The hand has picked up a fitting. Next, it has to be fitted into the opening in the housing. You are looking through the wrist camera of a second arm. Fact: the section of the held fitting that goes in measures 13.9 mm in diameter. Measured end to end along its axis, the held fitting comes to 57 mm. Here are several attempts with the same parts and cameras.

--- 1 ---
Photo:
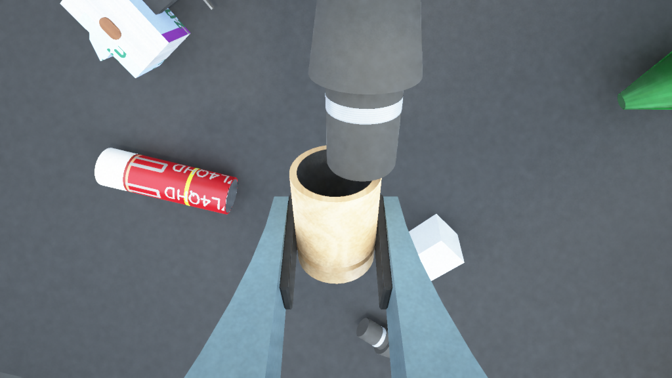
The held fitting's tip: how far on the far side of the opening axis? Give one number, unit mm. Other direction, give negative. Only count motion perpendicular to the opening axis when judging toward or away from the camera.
+1.4
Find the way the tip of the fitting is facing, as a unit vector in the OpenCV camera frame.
[0.00, 0.81, 0.59]

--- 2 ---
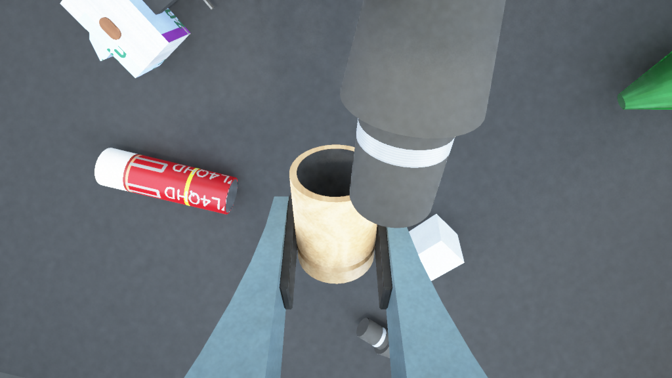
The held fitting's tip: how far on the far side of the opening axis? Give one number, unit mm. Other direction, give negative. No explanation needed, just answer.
-12.6
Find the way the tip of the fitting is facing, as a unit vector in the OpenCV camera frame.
[-0.07, 0.76, 0.65]

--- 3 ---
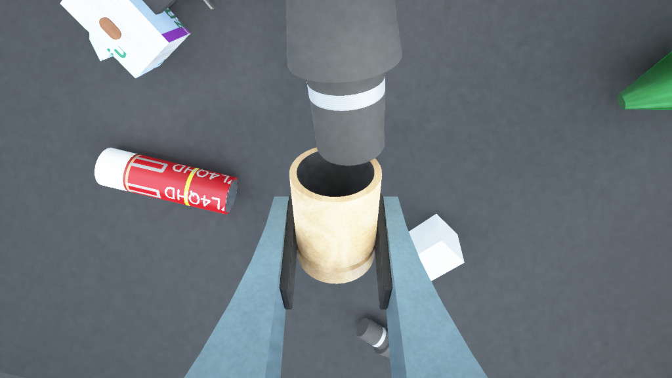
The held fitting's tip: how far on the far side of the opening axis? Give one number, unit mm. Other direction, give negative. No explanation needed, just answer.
+3.9
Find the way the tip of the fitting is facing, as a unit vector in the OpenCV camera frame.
[0.09, 0.75, 0.66]

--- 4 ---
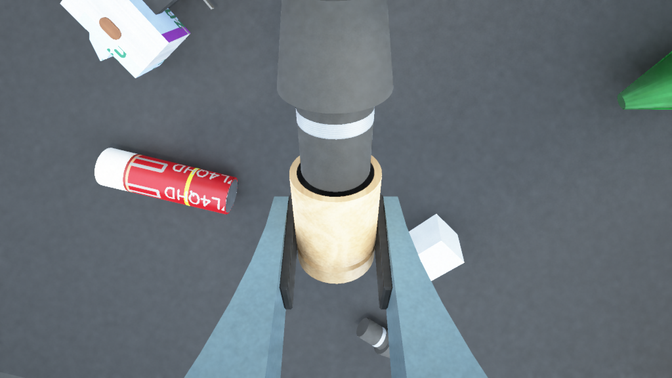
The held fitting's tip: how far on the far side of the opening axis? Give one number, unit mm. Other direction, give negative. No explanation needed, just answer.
0.0
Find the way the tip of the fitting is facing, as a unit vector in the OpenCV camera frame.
[0.00, 0.76, 0.66]

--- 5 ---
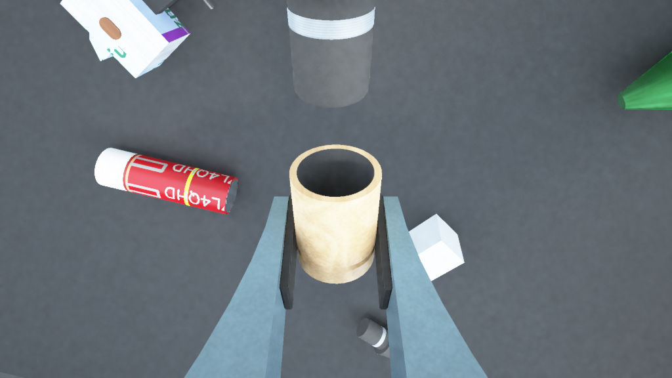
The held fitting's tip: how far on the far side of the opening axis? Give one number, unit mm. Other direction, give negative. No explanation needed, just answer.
+5.0
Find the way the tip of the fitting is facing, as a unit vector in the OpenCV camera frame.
[0.00, 0.72, 0.70]

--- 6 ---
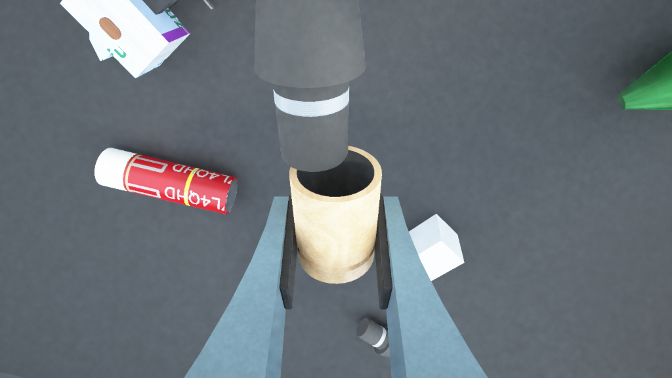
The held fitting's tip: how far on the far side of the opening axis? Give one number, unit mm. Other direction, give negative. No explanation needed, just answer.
+4.2
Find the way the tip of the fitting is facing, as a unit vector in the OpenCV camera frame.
[0.00, 0.79, 0.62]

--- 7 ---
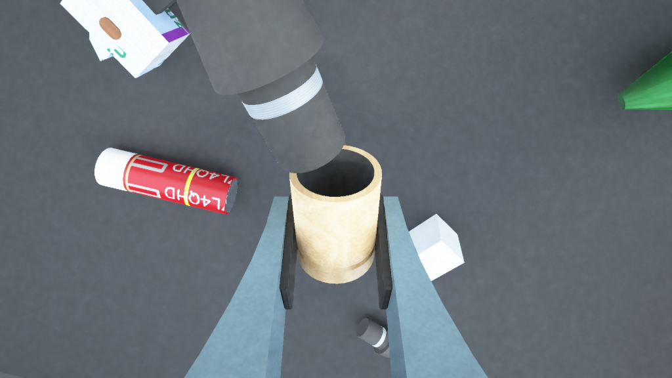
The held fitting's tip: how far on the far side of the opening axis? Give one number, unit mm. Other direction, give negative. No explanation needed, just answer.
-0.2
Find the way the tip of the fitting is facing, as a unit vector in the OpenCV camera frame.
[0.35, 0.72, 0.60]

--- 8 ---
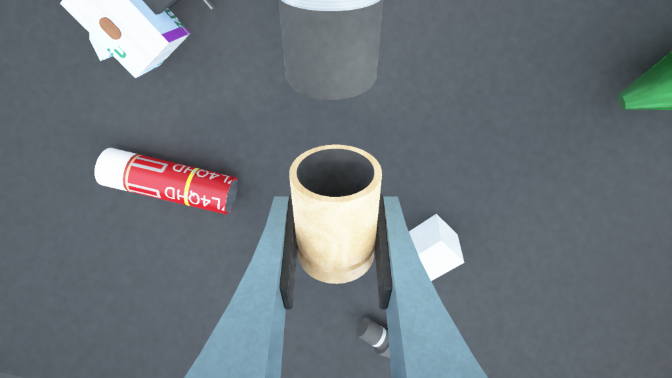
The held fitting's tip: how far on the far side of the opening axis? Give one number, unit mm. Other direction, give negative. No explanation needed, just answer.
-5.3
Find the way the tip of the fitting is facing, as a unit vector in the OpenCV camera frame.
[0.00, 0.72, 0.69]
